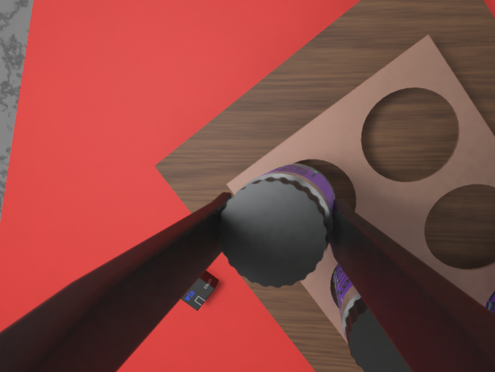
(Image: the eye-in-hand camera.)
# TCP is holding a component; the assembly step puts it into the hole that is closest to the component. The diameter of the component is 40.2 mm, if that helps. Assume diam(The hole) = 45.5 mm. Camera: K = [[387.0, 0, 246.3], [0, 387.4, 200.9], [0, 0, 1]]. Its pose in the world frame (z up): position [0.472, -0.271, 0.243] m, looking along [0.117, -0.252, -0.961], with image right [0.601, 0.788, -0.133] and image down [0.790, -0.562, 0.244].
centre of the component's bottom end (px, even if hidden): x=295, y=202
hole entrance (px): x=311, y=202
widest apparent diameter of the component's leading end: 71 px
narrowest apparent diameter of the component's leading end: 68 px
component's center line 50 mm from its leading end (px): x=279, y=223
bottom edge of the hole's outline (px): x=309, y=243
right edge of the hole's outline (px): x=356, y=203
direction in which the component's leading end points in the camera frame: [0.25, -0.16, 0.95]
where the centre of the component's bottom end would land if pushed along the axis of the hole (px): x=295, y=200
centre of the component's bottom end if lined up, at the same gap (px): x=311, y=204
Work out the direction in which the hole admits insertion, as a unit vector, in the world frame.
[0.00, 0.00, -1.00]
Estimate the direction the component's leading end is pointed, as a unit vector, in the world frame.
[0.13, 0.05, -0.99]
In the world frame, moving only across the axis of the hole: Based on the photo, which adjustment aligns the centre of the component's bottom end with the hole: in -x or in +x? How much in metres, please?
+x, 0.0056 m
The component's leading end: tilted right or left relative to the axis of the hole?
right
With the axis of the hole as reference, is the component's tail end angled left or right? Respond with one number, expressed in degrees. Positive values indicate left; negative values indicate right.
7
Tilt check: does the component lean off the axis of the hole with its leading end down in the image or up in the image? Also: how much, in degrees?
down, 4°
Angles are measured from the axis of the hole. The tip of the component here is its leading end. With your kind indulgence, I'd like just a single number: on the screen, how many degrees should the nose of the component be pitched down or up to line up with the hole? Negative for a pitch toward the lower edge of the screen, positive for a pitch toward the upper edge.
+4°
